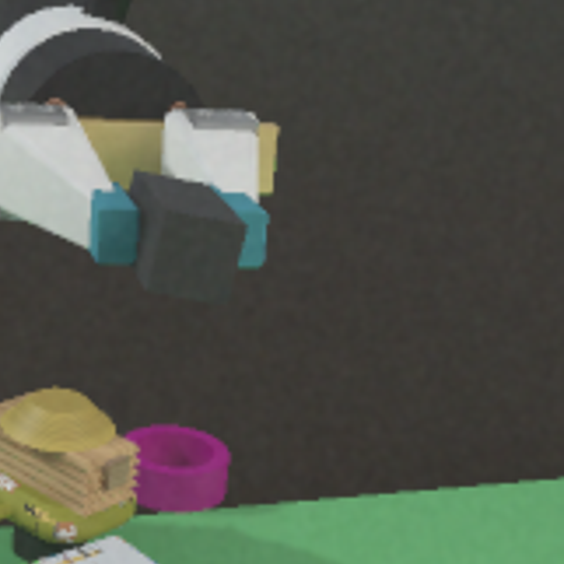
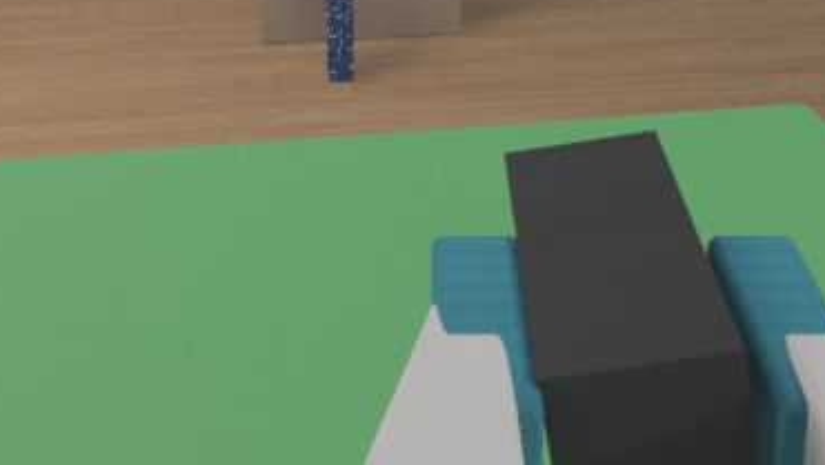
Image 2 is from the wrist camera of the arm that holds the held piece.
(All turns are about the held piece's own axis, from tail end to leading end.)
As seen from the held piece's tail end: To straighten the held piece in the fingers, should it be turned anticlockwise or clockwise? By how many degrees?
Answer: 10 degrees clockwise

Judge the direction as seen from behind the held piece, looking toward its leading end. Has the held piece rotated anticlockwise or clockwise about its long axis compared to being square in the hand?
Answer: anticlockwise
